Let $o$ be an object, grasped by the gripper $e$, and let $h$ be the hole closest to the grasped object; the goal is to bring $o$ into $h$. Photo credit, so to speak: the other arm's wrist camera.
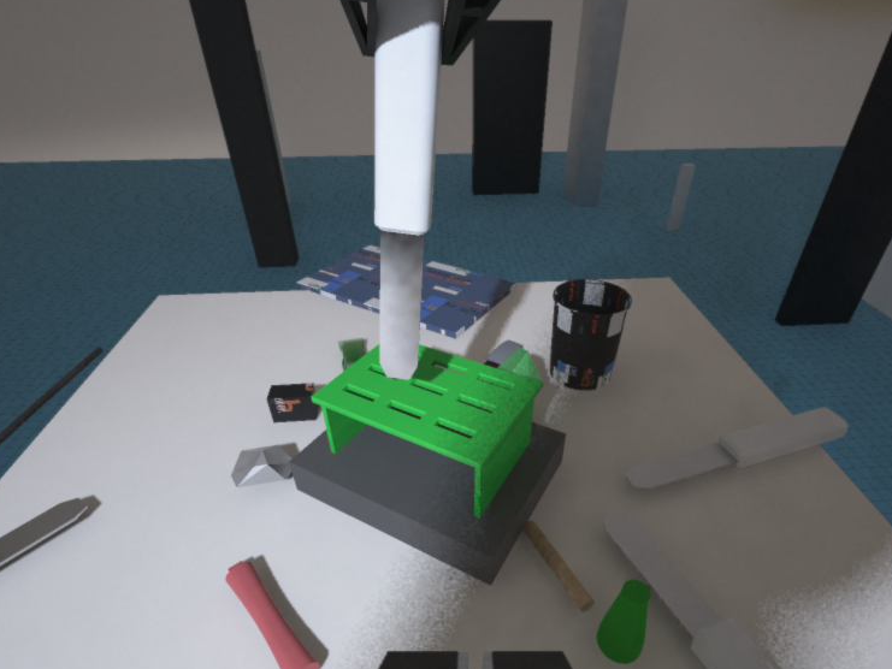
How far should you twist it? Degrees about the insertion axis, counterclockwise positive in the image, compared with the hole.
-24
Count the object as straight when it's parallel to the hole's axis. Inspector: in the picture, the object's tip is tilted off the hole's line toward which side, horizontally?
Left
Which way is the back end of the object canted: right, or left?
It's canted right.
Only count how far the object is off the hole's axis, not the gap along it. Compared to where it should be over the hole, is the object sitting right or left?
left
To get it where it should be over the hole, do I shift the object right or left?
right
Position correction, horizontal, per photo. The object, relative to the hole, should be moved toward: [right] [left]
Right
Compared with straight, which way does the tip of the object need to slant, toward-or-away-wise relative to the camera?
Away from the camera
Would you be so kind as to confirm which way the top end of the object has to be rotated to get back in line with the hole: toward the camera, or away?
Toward
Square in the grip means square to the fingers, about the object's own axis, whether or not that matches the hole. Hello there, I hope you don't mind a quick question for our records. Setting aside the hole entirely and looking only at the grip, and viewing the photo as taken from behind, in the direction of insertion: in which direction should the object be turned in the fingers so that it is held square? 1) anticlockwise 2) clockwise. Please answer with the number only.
1
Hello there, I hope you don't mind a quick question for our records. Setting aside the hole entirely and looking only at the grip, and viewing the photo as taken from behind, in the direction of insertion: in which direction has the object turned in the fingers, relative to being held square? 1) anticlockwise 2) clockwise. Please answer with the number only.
2
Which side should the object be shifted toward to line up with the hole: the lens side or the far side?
the far side
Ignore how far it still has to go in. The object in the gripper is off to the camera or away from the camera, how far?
To the camera, 5 mm.
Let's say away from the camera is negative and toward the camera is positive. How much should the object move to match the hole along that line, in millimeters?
-5 mm
